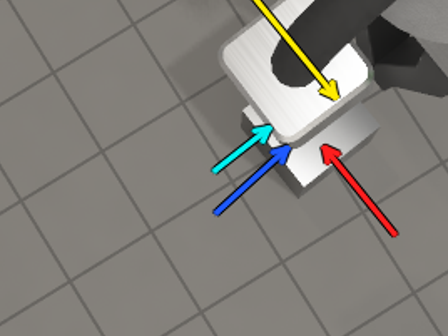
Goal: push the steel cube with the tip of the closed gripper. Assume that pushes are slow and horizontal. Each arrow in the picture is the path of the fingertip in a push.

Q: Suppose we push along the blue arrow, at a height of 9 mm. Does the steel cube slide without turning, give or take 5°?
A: Yes
